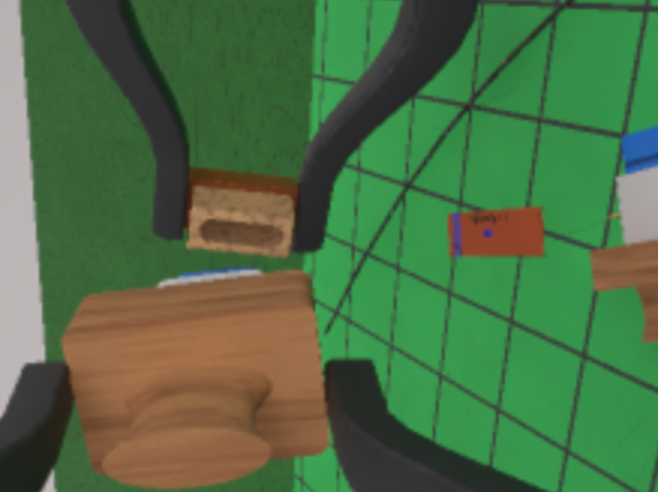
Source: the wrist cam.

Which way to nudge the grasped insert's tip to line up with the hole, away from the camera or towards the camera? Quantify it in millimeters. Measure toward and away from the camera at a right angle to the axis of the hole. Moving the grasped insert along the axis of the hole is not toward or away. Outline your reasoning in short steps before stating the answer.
Tip at [218, 280], hole at [241, 233]
Gap along the axis ≈ 16.5 mm
Pushed straight in, it lands at [219, 249]
Its miss has a component of 15.9 px away from the camera
Scale that way ≈ 4.14 px/mm
Offset = 15.9 / 4.14 = 3.8 mm
Answer: 3.8 mm towards

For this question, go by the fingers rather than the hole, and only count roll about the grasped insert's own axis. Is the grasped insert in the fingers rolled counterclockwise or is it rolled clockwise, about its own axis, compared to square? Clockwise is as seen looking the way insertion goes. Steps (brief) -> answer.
Across its tip, its midline runs from [178, 285] to [258, 275]
Square in the fingers, that would run from [177, 280] to [259, 280]
So it's rolled about 8° counterclockwise
Answer: Counterclockwise

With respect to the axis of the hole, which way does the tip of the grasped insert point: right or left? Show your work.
Tip at [218, 280]
50 mm back along its center line: [199, 385]
If it were straight, that would be at [215, 409]
The difference has a component of 15.8 px left
At about 6.13 px/mm, that's 15.8 / 6.13 = 2.6 mm
Its rear end leans asin(2.6 / 50) = 3° that way, so its tip points right
Answer: Right

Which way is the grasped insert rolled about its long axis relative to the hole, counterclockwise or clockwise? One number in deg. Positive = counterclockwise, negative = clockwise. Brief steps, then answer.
Across its tip, its midline runs from [178, 285] to [258, 275]
Matched to the hole, that would run from [177, 275] to [259, 285]
So it's rolled about 15° counterclockwise
Answer: 15

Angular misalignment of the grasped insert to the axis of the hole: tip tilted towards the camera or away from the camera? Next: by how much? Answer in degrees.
5 degrees away

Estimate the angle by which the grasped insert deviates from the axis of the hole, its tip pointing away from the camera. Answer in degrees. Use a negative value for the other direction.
5

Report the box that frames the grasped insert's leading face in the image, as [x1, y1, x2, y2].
[177, 266, 259, 294]

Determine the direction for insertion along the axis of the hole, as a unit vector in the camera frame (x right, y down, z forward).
[0.00, -0.51, 0.86]

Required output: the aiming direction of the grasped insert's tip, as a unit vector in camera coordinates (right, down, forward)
[0.05, -0.43, 0.90]
